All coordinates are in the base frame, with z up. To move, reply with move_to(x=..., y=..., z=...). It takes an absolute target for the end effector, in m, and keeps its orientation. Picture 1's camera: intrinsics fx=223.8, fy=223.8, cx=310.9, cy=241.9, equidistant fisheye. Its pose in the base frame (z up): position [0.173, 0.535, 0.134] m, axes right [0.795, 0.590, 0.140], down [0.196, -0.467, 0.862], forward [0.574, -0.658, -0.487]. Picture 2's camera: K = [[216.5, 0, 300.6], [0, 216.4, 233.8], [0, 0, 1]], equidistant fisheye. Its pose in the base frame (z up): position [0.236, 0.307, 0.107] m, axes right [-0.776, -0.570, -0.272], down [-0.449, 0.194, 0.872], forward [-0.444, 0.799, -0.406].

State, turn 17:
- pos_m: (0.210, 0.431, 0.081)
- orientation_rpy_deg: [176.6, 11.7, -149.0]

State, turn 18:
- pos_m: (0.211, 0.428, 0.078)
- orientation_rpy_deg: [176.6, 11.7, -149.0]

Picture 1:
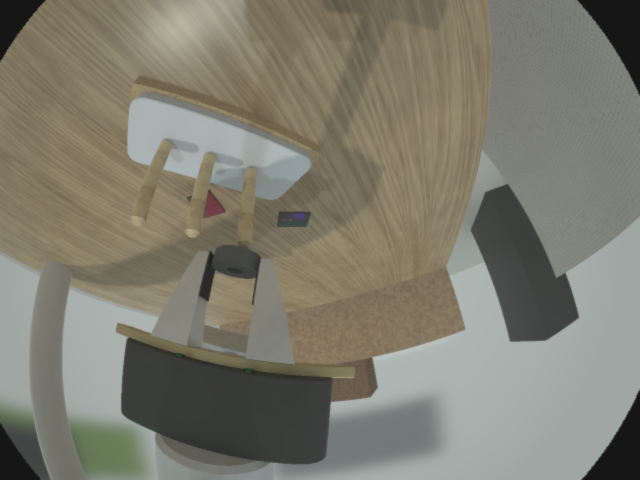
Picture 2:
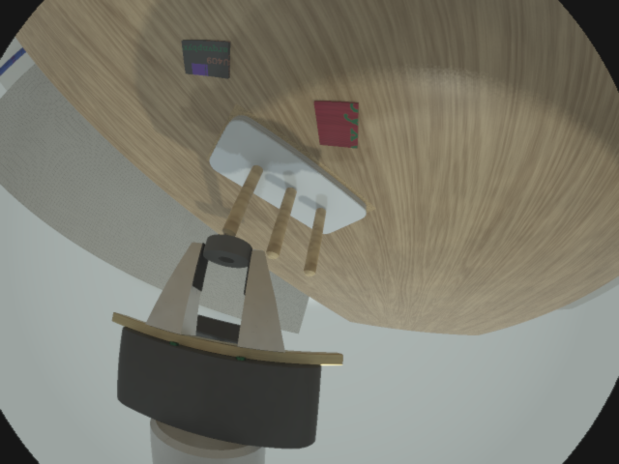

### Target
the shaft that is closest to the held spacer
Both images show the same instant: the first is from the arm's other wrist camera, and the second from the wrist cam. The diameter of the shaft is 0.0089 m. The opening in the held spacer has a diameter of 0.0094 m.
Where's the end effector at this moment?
(0.211, 0.428, 0.078)
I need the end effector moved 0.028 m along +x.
move_to(x=0.239, y=0.428, z=0.078)
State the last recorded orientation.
[176.6, 11.7, -149.0]
